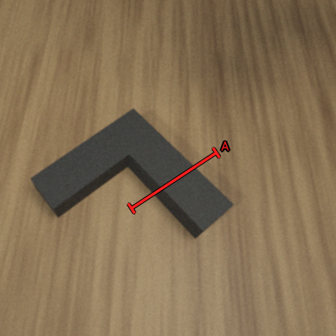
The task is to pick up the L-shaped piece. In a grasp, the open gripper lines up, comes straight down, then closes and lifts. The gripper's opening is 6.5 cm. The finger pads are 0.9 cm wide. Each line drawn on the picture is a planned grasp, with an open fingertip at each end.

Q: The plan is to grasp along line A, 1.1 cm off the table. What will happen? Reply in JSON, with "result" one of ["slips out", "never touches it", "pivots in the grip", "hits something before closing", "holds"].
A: {"result": "holds"}
